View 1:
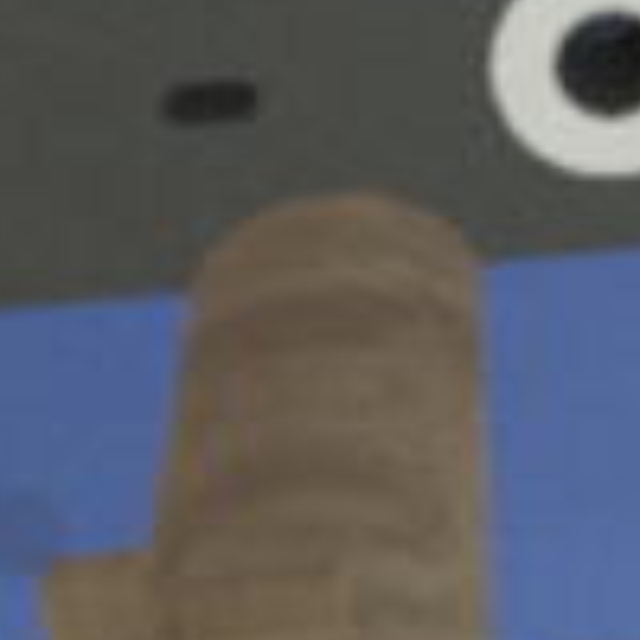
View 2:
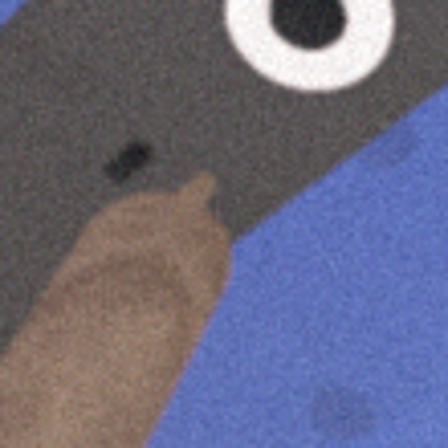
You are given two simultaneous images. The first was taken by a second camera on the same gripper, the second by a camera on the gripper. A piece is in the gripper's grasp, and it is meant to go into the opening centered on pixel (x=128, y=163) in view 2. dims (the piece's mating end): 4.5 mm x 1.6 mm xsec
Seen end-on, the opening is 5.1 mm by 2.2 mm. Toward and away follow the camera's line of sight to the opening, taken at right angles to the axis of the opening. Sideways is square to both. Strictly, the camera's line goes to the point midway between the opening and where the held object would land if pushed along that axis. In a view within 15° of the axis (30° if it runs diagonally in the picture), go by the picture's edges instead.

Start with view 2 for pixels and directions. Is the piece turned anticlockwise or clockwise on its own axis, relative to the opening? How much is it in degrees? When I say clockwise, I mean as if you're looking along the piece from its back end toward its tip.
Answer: Anticlockwise, 4 degrees
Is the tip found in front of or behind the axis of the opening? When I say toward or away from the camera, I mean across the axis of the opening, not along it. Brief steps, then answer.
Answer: View 2: tip at (193, 191), opening at (128, 163)
View 1: tip at (342, 207), opening at (210, 104)
Let g be the gap along the axis, d the offset away from view 2's camera, and s the offset to the right in view 2
s ≈ 5.4 mm
In view 2 it looks -0.9 mm out along the axis: 0.57 g + 0.82 d - 0.03 s = -0.9
In view 1 it looks 6.9 mm across the axis (right is positive): -0.88 d + 0.48 s = 6.9
Solving: g = 5.7 mm, d = -4.9 mm
Answer: In front
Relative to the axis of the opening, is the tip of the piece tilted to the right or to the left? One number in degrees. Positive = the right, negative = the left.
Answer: 1
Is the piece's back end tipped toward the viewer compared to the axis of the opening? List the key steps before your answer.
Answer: If it were straight, the piece would be seen about 35° from end-on
It's seen about 37° from end-on
Its back end leans 37 - 35 = 2° away from the viewer, so its tip points toward the viewer
Answer: No
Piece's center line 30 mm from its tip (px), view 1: (318, 528)
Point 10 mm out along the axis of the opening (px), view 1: (203, 184)
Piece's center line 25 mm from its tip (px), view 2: (79, 390)
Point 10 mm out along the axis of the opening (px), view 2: (88, 227)
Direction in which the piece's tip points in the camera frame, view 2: [0.44, -0.45, 0.78]
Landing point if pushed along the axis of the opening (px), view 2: (214, 154)
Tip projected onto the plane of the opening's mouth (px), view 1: (341, 159)
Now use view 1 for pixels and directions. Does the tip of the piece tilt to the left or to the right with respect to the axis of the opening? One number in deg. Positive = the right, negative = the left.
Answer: 2
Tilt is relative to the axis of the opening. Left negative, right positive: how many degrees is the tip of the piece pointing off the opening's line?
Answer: 2°
